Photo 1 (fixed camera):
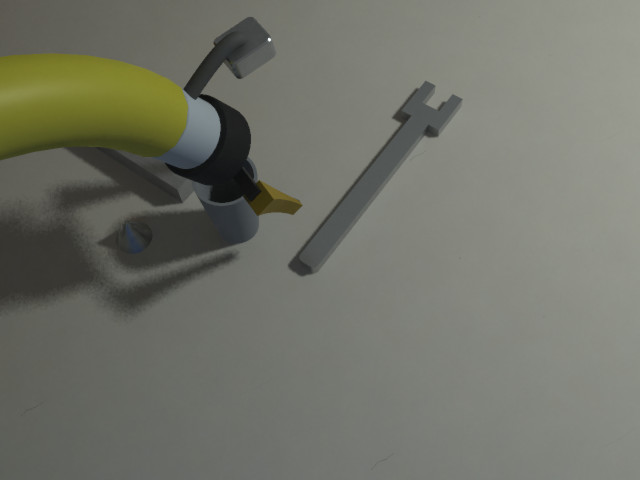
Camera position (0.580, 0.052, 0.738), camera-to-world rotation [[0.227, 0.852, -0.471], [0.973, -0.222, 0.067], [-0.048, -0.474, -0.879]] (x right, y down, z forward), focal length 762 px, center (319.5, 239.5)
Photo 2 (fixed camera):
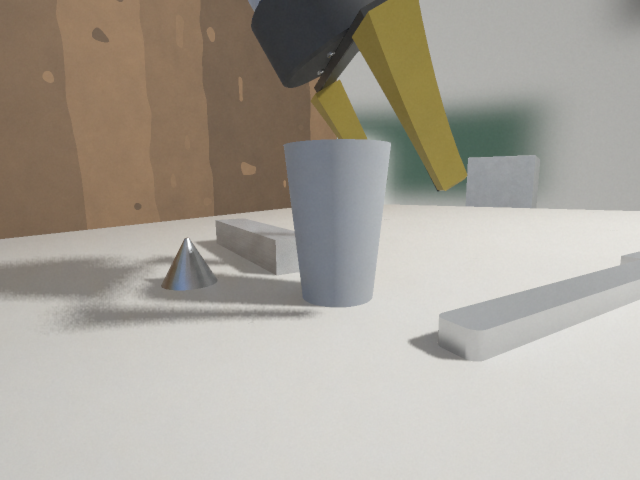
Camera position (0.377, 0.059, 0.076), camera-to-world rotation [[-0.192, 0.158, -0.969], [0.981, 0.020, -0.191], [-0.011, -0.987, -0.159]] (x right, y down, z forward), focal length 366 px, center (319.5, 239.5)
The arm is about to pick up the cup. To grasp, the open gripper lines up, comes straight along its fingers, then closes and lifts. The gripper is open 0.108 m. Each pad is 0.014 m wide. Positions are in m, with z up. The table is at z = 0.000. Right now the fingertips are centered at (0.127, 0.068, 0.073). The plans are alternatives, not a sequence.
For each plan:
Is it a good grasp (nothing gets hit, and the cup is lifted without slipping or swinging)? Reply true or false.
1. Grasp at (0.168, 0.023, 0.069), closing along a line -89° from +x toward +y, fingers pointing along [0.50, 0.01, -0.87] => true
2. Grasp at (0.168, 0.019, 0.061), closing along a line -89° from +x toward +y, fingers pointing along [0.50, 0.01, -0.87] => true
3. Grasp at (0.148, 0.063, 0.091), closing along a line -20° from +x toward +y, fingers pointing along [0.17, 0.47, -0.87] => false
